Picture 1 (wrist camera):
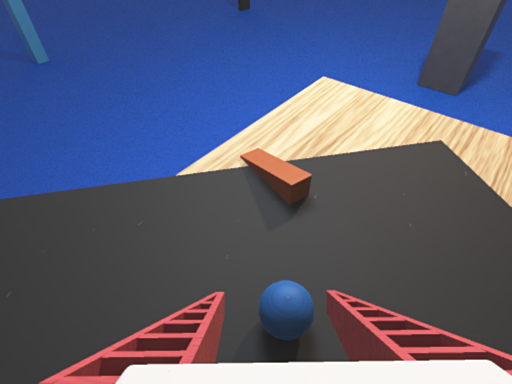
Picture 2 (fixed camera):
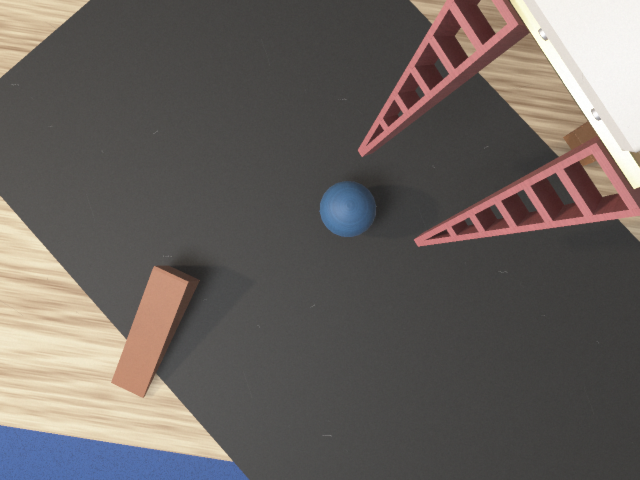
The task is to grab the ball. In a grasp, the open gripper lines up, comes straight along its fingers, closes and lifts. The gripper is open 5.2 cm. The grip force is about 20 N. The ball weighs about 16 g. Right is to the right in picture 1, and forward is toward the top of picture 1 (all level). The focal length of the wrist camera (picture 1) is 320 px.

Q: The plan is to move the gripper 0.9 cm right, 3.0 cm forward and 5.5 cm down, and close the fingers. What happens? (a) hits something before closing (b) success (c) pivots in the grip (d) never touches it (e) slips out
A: b

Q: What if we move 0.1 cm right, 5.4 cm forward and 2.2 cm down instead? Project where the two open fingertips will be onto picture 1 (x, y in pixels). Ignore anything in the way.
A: [234, 241] and [310, 240]
